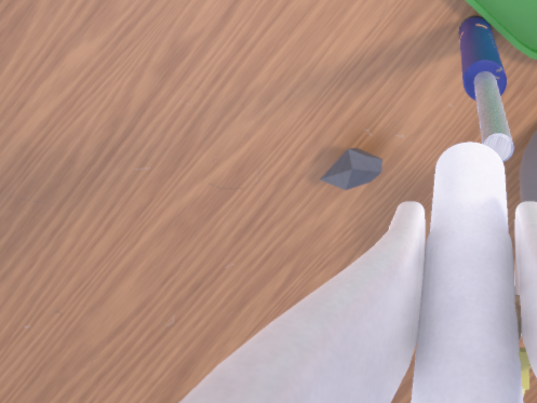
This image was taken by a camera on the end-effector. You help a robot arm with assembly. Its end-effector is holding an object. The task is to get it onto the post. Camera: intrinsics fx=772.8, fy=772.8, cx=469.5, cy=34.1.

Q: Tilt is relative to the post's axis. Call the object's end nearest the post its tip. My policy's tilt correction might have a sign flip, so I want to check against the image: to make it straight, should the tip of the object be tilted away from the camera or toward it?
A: The tip should be tilted away from the camera.
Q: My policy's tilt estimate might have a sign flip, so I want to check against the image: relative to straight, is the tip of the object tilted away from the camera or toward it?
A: The tip is tilted toward the camera.
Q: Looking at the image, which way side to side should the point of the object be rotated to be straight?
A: Left
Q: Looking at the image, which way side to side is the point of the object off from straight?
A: Right
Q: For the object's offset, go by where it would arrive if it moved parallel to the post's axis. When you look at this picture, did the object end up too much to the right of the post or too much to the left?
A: left
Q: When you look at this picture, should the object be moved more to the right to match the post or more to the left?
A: right
